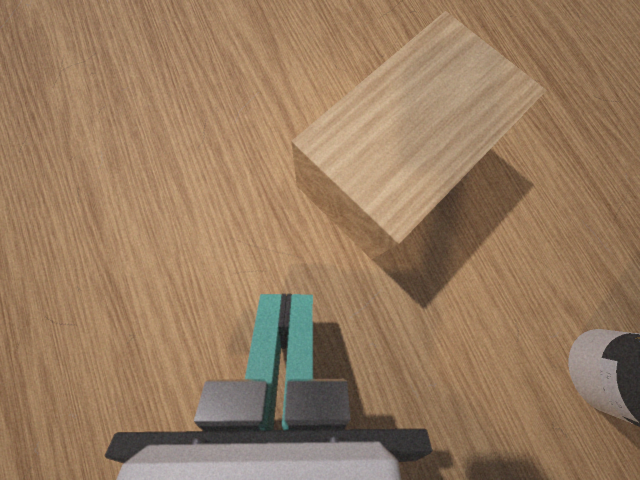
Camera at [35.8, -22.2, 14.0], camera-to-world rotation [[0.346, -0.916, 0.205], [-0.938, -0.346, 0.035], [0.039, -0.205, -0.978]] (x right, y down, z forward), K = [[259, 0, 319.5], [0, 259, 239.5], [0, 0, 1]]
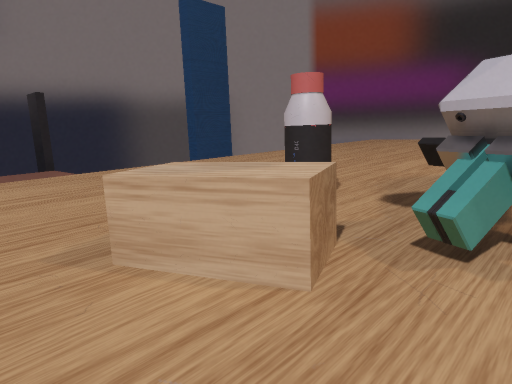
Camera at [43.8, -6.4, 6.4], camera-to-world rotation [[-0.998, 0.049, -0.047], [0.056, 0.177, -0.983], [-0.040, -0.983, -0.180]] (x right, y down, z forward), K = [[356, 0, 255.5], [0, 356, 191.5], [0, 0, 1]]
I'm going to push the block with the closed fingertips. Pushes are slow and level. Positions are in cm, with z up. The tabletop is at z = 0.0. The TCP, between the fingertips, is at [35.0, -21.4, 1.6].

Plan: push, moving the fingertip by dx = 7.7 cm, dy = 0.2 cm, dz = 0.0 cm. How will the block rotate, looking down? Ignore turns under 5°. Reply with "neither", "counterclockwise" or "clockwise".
clockwise

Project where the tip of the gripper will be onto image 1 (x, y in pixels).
[339, 161]

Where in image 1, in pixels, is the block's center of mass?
[405, 144]

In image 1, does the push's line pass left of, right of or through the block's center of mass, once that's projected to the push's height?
Left of it

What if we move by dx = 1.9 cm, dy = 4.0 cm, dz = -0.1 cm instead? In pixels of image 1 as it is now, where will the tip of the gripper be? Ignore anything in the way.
[226, 239]

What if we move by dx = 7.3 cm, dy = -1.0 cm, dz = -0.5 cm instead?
[355, 179]

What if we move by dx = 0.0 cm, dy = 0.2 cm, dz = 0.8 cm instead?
[282, 305]
